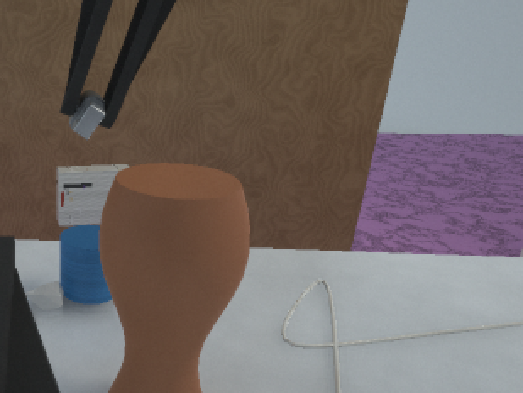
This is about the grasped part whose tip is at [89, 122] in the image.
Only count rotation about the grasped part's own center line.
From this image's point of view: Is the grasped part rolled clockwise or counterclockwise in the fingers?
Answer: clockwise
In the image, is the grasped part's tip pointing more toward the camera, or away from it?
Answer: toward
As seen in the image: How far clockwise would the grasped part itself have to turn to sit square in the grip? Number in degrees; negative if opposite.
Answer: -15
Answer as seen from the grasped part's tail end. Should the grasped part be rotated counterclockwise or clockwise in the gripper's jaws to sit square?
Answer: clockwise
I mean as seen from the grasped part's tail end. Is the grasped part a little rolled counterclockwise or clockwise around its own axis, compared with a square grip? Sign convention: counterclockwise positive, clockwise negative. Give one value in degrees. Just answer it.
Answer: 15
